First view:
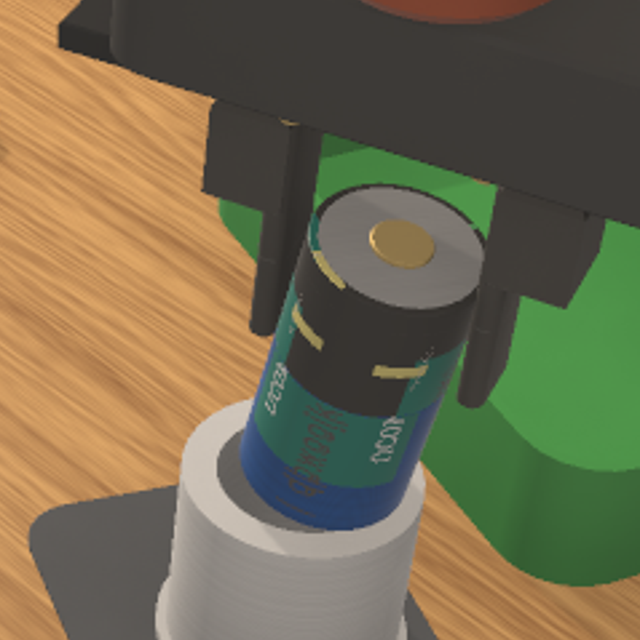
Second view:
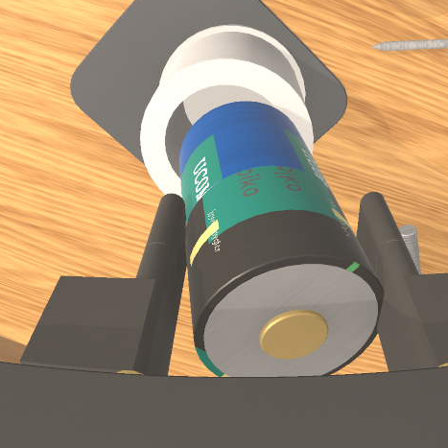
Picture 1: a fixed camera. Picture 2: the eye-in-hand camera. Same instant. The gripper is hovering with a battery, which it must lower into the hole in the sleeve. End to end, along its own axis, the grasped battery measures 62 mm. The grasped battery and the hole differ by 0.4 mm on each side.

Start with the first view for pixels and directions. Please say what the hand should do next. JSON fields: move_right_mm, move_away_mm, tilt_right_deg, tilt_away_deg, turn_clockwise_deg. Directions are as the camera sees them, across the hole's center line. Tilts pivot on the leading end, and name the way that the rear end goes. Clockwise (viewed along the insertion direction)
{"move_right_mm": -3.7, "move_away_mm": 2.9, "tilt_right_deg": -7, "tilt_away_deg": 7, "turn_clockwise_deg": 0}
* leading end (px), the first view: (323, 465)
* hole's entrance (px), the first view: (302, 473)
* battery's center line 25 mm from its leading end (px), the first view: (353, 380)
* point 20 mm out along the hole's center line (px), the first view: (313, 396)
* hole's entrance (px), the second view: (226, 144)
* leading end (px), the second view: (242, 158)
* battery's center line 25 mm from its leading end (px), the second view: (257, 211)
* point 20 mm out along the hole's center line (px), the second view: (222, 177)
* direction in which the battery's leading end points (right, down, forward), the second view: [-0.14, -0.49, 0.86]
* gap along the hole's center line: 6 mm
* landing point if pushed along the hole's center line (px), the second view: (242, 150)
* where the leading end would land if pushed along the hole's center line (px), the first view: (319, 486)
